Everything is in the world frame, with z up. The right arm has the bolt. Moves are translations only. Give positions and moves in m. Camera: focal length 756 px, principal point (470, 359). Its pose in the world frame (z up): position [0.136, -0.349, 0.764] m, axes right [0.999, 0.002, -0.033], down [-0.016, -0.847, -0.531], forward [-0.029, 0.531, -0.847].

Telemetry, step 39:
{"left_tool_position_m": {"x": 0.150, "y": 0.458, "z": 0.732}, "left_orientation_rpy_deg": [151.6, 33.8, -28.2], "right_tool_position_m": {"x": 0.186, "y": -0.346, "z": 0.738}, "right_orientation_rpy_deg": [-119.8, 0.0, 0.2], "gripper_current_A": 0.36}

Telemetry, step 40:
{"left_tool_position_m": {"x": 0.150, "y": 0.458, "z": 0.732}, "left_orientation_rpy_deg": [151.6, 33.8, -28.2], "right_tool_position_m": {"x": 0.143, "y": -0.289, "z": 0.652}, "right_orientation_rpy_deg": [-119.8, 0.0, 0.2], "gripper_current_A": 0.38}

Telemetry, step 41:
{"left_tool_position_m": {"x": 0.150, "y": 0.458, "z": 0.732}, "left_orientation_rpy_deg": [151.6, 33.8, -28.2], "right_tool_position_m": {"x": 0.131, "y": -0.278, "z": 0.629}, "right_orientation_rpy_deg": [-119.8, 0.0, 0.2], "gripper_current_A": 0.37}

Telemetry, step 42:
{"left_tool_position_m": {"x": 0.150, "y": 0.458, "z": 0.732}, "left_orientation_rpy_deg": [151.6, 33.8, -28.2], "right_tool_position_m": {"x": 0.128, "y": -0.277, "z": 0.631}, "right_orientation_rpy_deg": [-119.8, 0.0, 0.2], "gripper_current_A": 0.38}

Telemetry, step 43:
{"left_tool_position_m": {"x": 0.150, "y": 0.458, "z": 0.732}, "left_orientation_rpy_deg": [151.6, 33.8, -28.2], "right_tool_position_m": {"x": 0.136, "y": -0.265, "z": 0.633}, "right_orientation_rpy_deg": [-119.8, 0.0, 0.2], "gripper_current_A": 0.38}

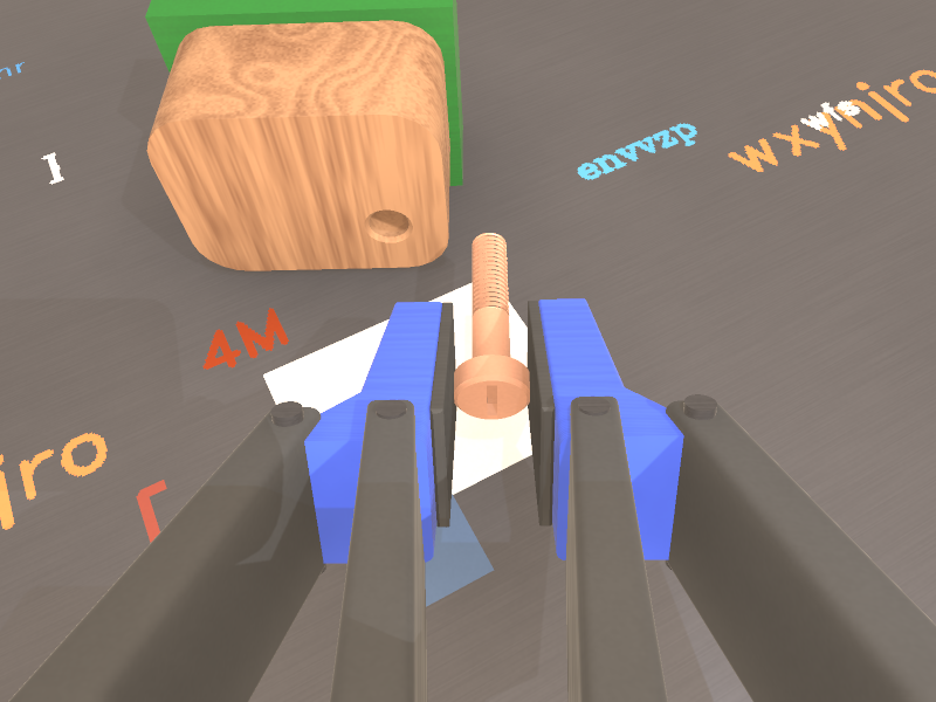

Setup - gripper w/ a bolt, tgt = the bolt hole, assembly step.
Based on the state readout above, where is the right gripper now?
{"x": 0.136, "y": -0.265, "z": 0.633}
